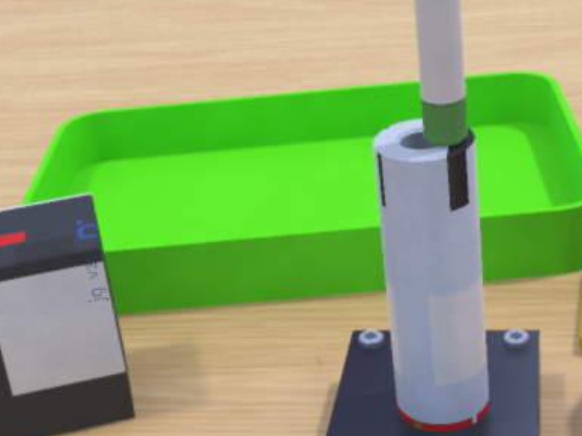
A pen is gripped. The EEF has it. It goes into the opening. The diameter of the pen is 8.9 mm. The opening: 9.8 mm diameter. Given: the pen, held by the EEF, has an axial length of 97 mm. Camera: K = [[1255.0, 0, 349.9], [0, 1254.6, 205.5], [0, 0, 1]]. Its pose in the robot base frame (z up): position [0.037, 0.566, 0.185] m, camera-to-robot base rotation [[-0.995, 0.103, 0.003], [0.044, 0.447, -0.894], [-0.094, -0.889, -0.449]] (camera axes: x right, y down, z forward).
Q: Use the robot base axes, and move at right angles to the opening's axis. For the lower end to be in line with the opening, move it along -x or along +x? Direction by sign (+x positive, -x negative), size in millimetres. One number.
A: +4.4
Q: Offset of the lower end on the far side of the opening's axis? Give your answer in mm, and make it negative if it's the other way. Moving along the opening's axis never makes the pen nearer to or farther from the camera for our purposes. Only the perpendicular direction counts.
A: -1.8
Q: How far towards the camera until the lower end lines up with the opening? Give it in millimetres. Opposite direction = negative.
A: -1.8
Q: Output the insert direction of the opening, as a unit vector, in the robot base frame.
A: [0.00, 0.00, -1.00]
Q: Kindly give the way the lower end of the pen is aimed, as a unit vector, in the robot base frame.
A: [0.00, -0.02, -1.00]
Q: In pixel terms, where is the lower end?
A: (445, 138)
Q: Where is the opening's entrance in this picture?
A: (423, 138)
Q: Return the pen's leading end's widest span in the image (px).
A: 34 px
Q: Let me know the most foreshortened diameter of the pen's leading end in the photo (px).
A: 14 px
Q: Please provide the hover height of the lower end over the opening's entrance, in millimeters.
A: 0.2 mm
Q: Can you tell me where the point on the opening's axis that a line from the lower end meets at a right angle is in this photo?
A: (423, 137)
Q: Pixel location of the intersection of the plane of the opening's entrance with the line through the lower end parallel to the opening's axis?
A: (446, 139)
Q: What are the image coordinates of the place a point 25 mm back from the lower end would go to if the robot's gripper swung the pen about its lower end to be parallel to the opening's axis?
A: (438, 21)
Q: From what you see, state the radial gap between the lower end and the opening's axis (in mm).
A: 4.9 mm
